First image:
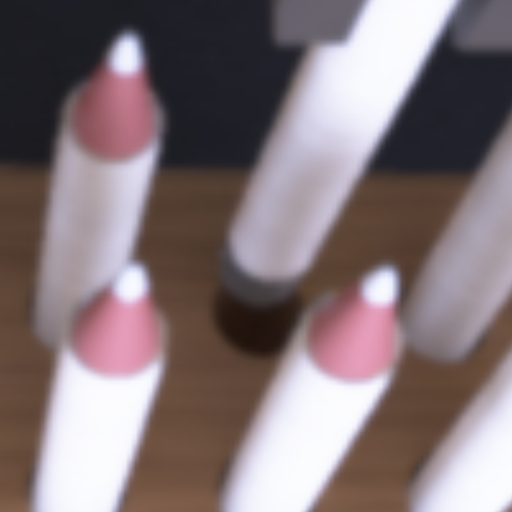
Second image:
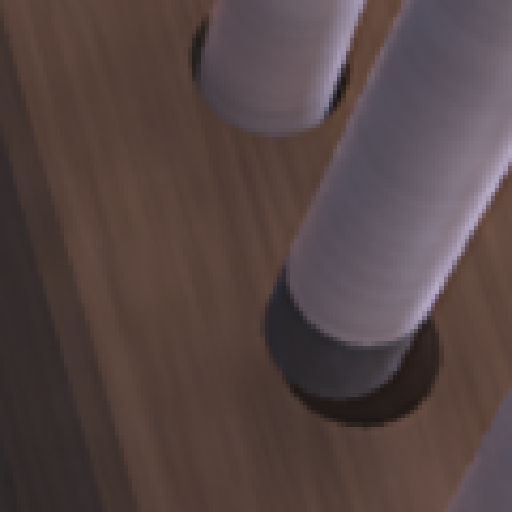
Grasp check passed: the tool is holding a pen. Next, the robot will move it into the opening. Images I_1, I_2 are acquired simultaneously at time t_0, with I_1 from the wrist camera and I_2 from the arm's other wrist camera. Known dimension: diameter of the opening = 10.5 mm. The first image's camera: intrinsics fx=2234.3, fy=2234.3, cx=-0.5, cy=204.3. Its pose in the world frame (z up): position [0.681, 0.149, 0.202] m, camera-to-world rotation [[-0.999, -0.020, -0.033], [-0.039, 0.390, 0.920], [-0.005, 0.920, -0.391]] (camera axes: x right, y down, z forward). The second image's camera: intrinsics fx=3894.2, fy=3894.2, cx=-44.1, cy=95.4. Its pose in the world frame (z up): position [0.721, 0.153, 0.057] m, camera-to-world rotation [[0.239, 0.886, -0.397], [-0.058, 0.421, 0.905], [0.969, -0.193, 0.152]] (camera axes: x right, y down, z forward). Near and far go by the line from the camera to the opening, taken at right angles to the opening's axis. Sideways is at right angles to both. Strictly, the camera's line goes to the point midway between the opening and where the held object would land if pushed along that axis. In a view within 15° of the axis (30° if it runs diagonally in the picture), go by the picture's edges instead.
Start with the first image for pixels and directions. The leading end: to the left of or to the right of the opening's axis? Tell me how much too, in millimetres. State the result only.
1.9 mm left
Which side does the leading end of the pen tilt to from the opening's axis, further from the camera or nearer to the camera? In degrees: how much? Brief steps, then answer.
If it were straight, the pen would be seen about 23° from end-on
It's seen about 21° from end-on
Its tail end leans 23 - 21 = 2° nearer to the camera, so its leading end points further from the camera
=> 2° further
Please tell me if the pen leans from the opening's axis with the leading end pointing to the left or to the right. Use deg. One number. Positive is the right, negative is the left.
-2
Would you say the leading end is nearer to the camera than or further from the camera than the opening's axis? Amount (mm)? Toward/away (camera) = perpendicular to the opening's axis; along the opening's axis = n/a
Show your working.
The first image: leading end at (258, 268), opening at (259, 312)
The second image: leading end at (330, 337), opening at (358, 348)
Let g be the gap along the axis, d the offset away from the first image's camera, and s the offset to the right in the first image
s ≈ -1.9 mm
In the first image it looks 4.4 mm out along the axis: 0.38 g + 0.93 d + 0.01 s = 4.4
In the second image it looks 0.0 mm out along the axis: 0.39 g - 0.23 d + 0.89 s = 0.0
Solving: g = 5.8 mm, d = 2.4 mm
=> 2.4 mm further
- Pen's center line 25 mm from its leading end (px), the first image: (297, 188)
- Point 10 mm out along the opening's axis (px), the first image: (273, 280)
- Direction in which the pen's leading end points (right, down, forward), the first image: [-0.05, 0.34, 0.94]
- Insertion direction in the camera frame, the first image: [-0.04, 0.39, 0.92]
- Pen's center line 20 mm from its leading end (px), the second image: (397, 202)
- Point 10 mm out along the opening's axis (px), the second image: (383, 289)
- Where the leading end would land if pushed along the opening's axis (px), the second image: (317, 370)
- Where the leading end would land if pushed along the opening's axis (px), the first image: (251, 287)
